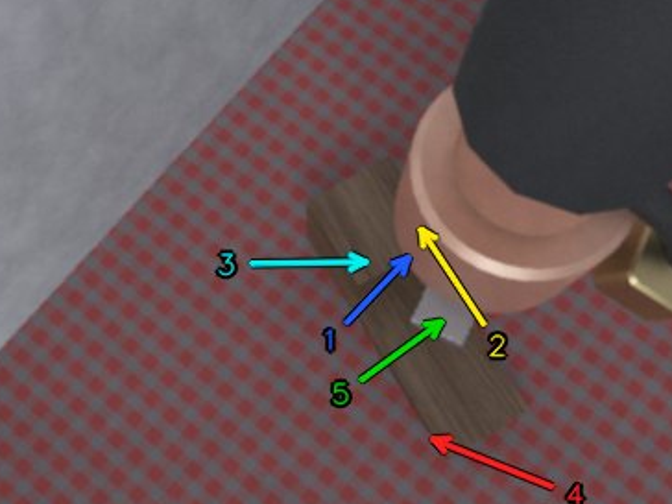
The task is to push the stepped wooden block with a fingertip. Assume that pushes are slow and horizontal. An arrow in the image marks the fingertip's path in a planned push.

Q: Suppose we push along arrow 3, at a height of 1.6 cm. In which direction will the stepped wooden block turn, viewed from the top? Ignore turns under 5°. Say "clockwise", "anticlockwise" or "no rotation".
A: clockwise
